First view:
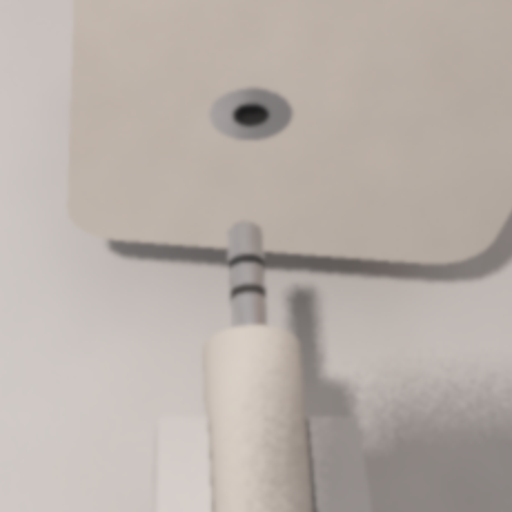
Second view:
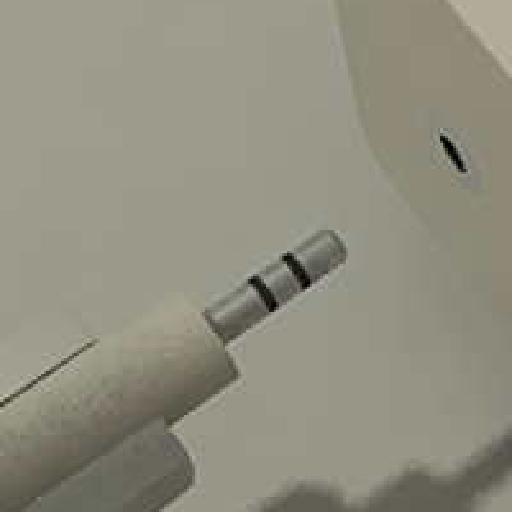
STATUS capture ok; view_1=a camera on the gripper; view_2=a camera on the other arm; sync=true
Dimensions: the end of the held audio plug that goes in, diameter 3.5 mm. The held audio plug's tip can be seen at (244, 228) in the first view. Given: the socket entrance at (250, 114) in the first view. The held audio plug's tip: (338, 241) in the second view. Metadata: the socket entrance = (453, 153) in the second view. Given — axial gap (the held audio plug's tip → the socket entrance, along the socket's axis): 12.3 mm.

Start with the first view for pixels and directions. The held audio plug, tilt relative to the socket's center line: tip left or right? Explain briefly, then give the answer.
Tip at (244, 228)
20 mm back along its center line: (254, 404)
If it were straight, that would be at (241, 403)
The difference has a component of 12.7 px right
At about 10.66 px/mm, that's 12.7 / 10.66 = 1.2 mm
Its rear end leans asin(1.2 / 20) = 3° that way, so its tip points left
Answer: left

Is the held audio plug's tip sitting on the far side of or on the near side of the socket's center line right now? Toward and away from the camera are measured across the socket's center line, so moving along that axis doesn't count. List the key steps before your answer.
The first view: tip at (244, 228), socket at (250, 114)
The second view: tip at (338, 241), socket at (453, 153)
Let g be the gap along the axis, d the offset away from the first view's camera, and s the offset to the right in the first view
s ≈ -0.5 mm
In the first view it looks 11.4 mm out along the axis: 0.78 g + 0.63 d = 11.4
In the second view it looks 12.6 mm out along the axis: 0.97 g + 0.19 d - 0.14 s = 12.6
Solving: g = 12.4 mm, d = 2.8 mm
Answer: far side

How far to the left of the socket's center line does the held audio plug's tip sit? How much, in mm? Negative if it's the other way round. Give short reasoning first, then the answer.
Tip at (244, 228), socket at (250, 114)
Gap along the axis ≈ 12.3 mm
Pushed straight in, it lands at (245, 131)
Its miss has a component of 4.5 px left
Scale that way ≈ 9.56 px/mm
Offset = 4.5 / 9.56 = 0.5 mm
Answer: 0.5
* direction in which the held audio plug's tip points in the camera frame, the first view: [0.03, -0.89, 0.46]
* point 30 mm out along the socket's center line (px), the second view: (159, 335)
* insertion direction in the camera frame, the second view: [0.81, -0.53, 0.25]
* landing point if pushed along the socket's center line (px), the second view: (455, 169)

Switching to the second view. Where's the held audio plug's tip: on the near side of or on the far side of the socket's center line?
far side

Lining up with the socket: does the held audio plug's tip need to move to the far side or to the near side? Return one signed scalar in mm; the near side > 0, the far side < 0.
2.6
